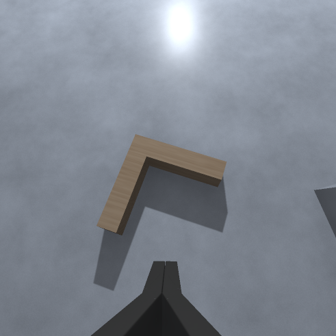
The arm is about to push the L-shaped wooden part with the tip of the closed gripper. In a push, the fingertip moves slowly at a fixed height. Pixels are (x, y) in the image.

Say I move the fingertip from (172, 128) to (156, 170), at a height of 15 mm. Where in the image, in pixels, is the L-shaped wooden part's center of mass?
(154, 174)

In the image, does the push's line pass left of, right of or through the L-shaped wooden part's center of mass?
Through it

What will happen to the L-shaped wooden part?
It slides along with almost no turn.
